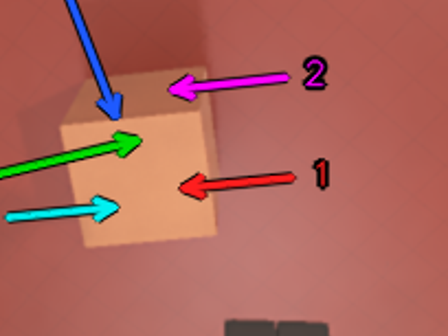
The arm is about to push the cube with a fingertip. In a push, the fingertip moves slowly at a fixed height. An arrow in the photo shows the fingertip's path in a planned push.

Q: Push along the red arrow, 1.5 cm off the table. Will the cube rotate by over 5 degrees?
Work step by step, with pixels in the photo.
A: The push goes from (291, 177) to (184, 188).
In the photo, it goes mostly left.
The center of mass is at (148, 152). Projected to the push's height, it's at (150, 142).
The push's line passes below the center of mass.
Pushing left, below the center of mass, turns it clockwise.
Answer: Yes.
